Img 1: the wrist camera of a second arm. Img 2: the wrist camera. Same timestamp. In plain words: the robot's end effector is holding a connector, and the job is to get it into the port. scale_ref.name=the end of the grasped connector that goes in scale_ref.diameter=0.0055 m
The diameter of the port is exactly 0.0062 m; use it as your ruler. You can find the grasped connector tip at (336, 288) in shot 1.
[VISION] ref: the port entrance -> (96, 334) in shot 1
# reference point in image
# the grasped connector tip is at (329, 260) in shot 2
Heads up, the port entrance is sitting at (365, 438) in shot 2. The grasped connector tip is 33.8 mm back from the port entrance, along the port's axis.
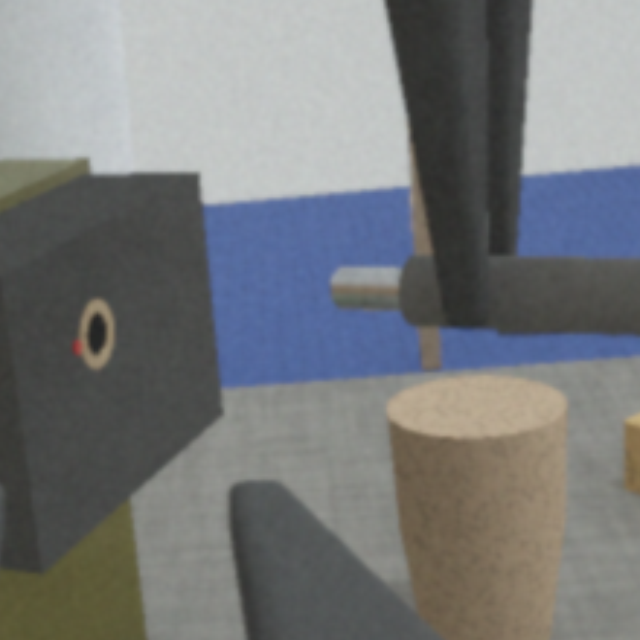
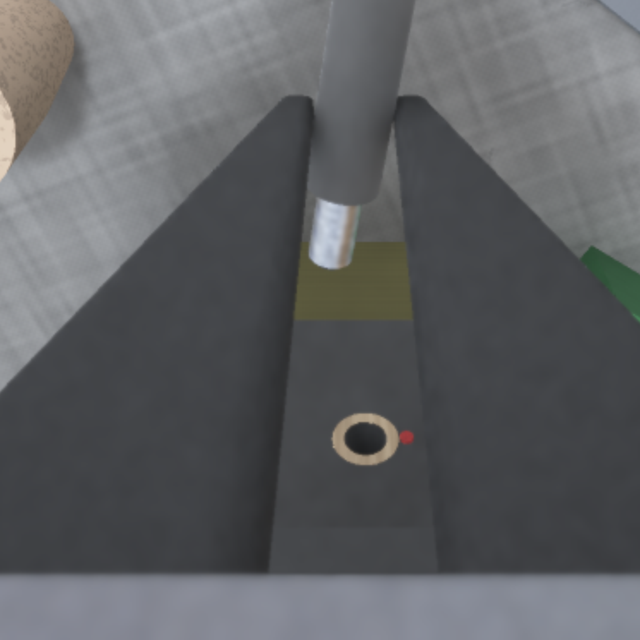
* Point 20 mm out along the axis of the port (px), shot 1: (228, 339)
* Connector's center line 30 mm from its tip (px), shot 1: (561, 294)
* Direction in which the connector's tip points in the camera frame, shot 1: [-0.80, -0.05, 0.60]
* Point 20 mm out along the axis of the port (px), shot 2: (366, 321)
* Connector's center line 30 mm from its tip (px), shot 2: (367, 38)
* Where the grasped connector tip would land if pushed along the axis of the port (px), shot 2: (331, 472)
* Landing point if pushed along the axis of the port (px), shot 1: (107, 282)
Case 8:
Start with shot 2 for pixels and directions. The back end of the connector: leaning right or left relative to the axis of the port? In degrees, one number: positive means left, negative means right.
-9
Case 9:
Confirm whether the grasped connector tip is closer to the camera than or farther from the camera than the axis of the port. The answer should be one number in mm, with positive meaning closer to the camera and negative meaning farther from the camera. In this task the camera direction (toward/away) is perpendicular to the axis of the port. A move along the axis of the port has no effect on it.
6.0
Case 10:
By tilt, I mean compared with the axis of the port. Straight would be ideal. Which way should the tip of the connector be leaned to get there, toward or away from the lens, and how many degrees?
Toward the lens, 2°
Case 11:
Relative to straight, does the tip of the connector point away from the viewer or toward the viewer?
away
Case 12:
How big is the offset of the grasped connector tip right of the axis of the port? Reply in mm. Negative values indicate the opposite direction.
-4.8
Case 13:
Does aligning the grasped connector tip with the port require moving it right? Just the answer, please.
Yes
